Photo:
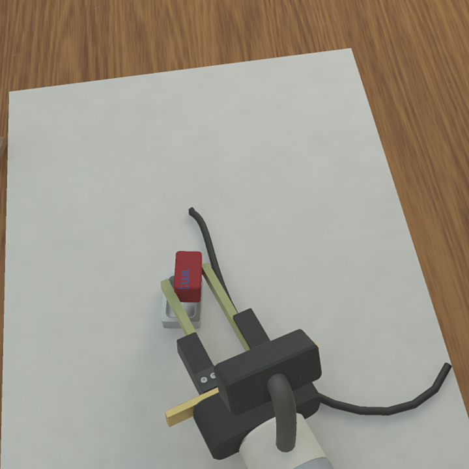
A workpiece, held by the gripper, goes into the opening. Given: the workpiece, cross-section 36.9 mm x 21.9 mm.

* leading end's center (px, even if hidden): (188, 284)
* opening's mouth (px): (182, 296)
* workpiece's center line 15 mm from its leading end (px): (188, 274)
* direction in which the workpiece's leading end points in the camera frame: [-0.03, 0.58, 0.82]
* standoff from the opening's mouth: 25 mm
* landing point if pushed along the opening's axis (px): (191, 297)
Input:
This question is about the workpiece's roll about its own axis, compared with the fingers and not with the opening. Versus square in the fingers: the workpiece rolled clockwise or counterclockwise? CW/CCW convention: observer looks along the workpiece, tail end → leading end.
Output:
clockwise
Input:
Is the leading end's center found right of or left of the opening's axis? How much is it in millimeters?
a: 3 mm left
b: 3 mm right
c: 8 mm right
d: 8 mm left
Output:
c
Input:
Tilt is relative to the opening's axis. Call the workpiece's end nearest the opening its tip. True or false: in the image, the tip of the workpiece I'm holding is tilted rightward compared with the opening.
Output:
False
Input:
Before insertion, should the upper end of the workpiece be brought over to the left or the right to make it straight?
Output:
left
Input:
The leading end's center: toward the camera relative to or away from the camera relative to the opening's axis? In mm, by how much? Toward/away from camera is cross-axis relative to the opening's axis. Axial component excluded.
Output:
3 mm toward
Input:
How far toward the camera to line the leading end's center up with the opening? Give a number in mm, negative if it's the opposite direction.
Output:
-3
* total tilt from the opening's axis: 5°
